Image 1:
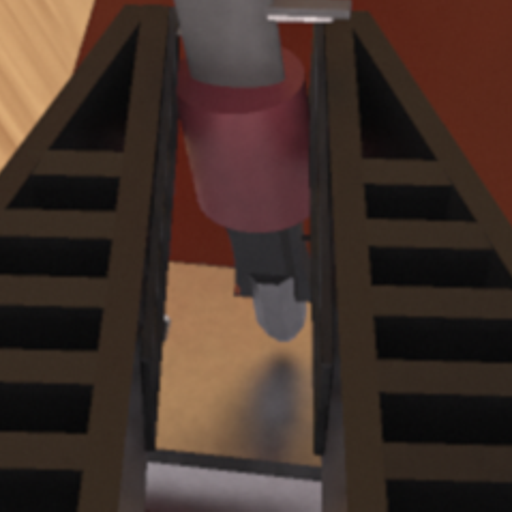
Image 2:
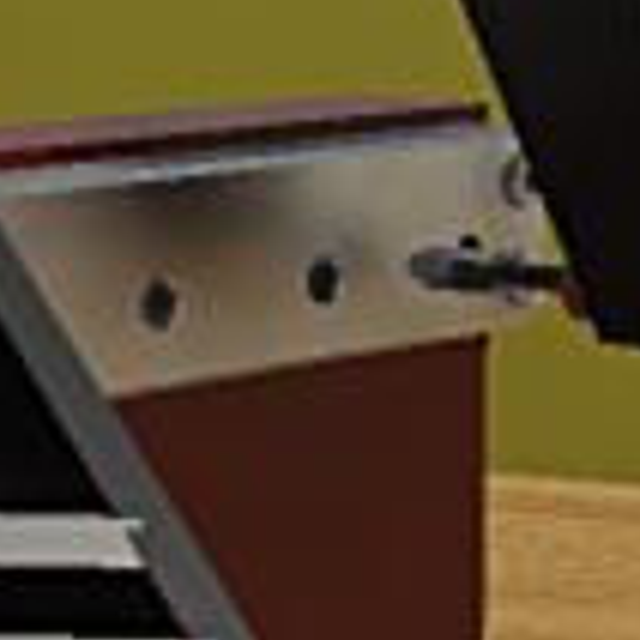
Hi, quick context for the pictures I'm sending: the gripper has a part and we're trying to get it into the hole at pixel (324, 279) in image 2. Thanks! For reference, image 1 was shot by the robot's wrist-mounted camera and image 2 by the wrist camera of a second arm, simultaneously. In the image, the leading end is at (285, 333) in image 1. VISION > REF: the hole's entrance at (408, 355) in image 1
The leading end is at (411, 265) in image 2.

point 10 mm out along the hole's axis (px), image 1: (415, 281)
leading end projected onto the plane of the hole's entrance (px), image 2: (393, 263)
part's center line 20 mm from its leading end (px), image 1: (255, 172)
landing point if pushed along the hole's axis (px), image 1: (285, 348)
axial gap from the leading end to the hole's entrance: 2.1 mm
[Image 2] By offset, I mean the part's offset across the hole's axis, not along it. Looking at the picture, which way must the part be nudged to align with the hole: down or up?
Down
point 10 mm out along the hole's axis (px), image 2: (414, 290)
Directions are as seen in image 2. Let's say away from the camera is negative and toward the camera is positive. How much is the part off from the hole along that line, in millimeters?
-10.0 mm
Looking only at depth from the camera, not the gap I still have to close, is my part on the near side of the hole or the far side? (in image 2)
It's on the far side.
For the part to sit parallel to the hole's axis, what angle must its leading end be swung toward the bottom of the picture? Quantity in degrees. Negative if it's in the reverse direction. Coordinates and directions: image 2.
-1
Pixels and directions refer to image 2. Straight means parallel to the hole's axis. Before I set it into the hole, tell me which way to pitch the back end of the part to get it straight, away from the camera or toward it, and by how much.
Toward the camera by 7°
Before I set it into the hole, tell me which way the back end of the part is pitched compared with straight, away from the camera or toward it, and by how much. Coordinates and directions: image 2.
Away from the camera by 7°
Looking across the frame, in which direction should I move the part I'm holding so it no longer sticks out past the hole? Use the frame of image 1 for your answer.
To the right.
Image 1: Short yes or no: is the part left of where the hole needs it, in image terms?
Yes
